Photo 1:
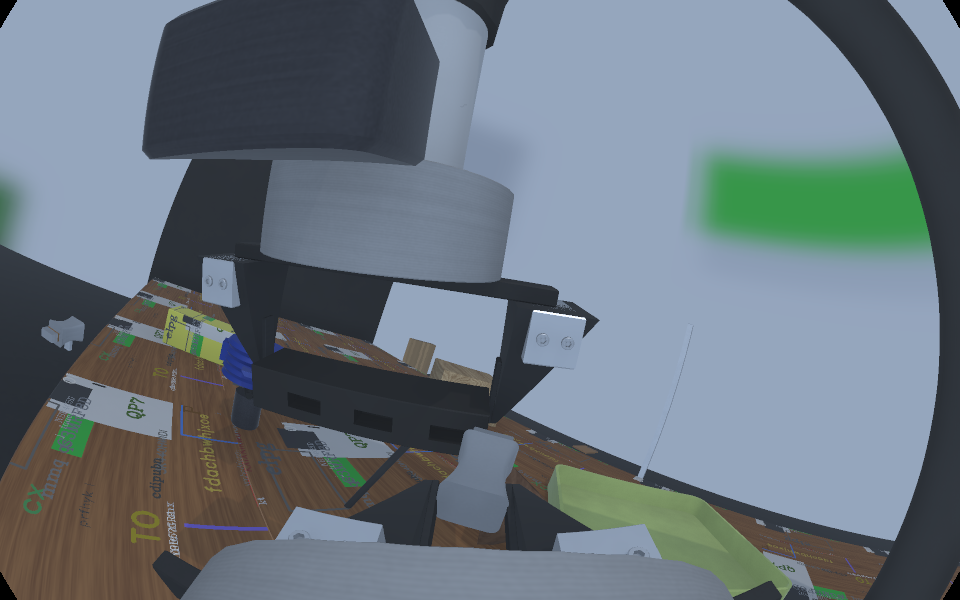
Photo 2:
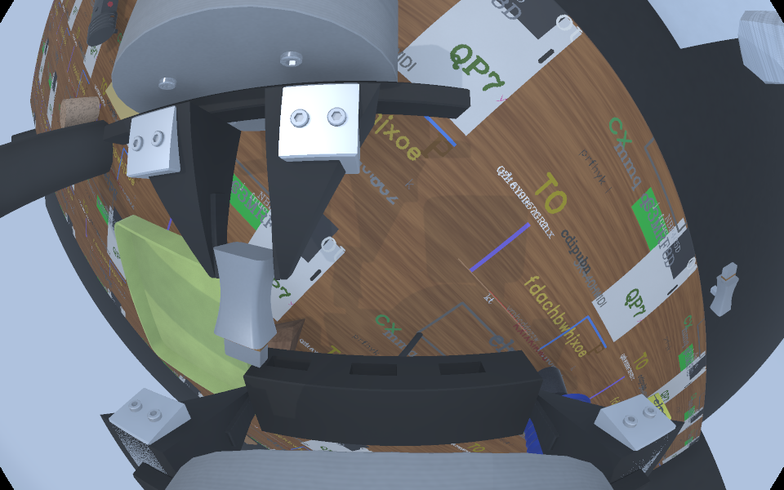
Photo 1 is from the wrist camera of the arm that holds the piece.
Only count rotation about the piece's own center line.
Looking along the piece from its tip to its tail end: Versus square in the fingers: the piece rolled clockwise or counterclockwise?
counterclockwise
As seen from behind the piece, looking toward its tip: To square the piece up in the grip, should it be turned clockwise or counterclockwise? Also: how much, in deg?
9.5° counterclockwise
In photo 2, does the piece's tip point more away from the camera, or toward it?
away
